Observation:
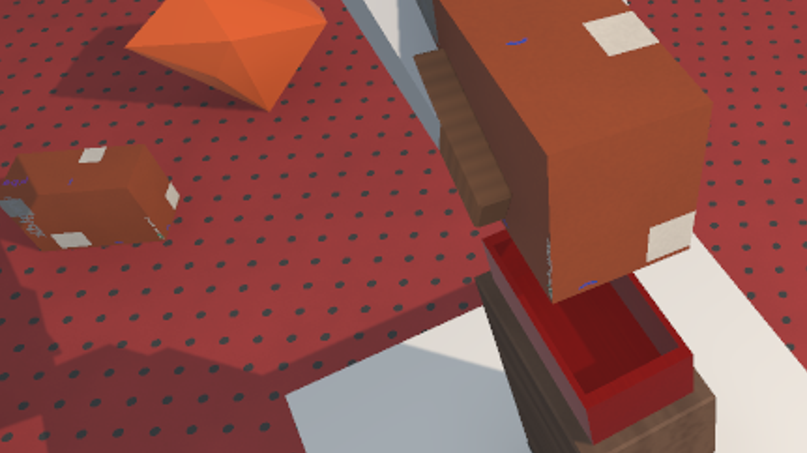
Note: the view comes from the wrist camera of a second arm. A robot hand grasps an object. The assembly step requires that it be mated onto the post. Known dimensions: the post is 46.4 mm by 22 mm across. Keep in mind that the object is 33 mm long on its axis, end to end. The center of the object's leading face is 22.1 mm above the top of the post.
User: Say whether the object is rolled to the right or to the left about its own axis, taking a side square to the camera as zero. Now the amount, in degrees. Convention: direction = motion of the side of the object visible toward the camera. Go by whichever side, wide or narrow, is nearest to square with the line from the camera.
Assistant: 25.0° right
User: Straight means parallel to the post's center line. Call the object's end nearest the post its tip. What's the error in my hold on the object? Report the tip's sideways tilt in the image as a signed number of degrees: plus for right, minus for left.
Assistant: -6.2°
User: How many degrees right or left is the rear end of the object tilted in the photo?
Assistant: 6.2° right.
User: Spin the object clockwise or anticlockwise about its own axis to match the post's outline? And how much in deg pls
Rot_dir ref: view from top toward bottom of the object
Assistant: 0.0°
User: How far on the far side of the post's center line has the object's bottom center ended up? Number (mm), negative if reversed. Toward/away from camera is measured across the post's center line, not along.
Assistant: +9.6
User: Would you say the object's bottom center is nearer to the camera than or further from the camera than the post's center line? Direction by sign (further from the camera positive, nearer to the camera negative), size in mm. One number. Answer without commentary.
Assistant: +9.6
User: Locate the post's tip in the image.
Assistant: [581, 293]
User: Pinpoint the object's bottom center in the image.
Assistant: [556, 179]
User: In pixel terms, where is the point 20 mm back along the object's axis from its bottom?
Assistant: [554, 91]
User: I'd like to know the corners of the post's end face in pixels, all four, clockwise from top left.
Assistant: [481, 239], [578, 197], [693, 354], [586, 410]
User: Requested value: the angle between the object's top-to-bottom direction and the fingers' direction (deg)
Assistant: 66.9
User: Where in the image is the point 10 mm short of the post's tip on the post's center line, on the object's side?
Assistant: [576, 260]
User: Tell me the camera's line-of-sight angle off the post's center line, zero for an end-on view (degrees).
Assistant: 37.9
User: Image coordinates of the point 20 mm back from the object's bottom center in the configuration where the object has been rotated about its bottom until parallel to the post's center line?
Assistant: [540, 91]
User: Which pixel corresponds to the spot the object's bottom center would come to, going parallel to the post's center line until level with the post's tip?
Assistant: [570, 257]
